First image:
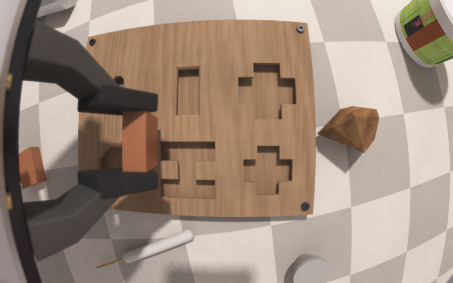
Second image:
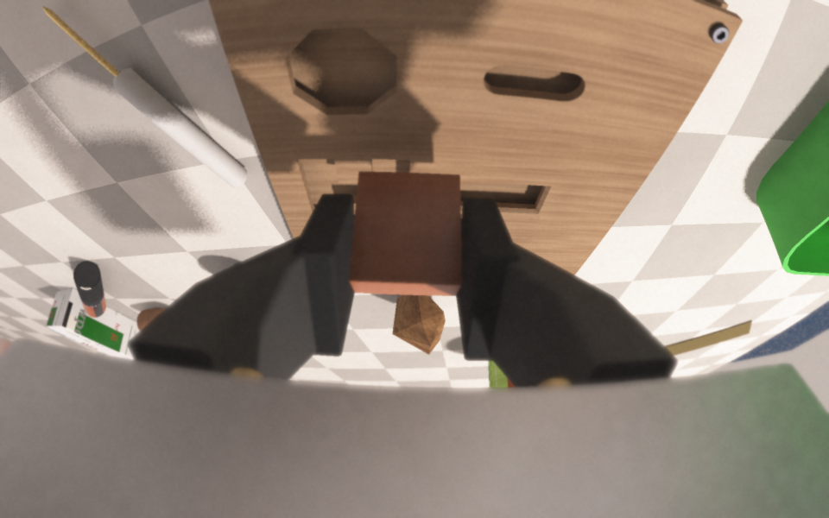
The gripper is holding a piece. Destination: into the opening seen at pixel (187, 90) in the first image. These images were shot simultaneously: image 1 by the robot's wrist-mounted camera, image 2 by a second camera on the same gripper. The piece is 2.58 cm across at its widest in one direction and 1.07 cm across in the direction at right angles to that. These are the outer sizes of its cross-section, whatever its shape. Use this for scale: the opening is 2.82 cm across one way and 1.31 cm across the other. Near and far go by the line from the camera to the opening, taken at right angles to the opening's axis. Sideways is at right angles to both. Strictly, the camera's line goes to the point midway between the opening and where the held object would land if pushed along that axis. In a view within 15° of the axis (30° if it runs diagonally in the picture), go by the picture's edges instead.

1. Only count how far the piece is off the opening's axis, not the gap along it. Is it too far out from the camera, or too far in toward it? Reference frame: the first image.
Too far out from the camera, 6.3 mm.
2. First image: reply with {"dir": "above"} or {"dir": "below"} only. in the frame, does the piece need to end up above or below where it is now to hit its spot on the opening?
{"dir": "above"}
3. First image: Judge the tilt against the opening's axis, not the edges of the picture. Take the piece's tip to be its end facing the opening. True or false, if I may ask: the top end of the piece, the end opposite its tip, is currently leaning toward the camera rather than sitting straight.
True
